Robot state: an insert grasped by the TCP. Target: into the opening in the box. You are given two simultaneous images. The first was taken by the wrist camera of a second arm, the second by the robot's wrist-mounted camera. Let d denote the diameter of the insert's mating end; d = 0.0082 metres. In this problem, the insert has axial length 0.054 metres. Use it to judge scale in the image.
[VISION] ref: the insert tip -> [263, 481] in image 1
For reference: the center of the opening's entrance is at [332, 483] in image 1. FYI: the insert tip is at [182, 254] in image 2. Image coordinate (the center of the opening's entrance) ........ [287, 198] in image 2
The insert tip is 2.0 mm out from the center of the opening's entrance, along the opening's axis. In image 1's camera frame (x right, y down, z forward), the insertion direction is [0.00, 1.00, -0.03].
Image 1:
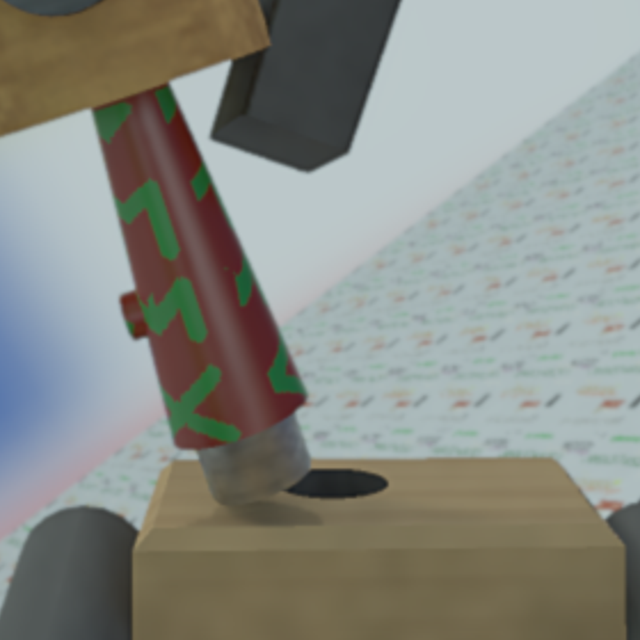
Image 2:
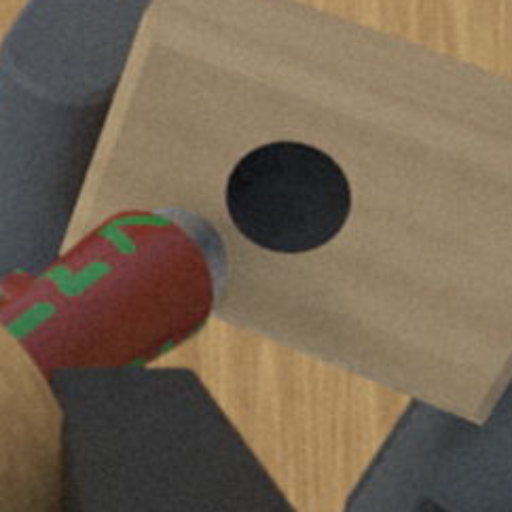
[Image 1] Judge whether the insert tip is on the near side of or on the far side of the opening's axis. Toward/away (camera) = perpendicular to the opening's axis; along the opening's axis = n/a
near side
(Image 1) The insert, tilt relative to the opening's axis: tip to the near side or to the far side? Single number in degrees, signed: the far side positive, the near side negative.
4.1
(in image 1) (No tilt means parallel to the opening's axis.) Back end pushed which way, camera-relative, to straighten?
Away from the camera.
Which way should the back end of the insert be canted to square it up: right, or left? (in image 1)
It should be canted right.
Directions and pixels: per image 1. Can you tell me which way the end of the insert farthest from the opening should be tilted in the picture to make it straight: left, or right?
Right
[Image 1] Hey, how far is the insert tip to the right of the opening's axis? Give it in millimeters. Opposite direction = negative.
-5.5
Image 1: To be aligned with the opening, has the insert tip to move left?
no
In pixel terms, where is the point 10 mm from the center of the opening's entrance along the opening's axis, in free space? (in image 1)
[332, 361]
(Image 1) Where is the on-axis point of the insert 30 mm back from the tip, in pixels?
[137, 116]
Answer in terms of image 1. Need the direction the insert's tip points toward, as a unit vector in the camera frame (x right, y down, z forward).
[0.32, 0.95, 0.05]
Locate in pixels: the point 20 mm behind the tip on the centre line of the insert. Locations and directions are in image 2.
[34, 359]
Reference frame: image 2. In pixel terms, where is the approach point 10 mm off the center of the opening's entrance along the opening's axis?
[269, 257]
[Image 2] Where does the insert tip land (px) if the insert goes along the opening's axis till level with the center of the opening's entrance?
[187, 243]
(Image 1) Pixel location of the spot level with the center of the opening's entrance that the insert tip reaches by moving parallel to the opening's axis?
[263, 507]
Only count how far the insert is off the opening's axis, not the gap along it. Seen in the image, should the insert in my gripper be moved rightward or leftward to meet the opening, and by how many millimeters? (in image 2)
Rightward, 6.0 mm
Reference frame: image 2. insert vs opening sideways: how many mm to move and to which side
6.0 mm, right
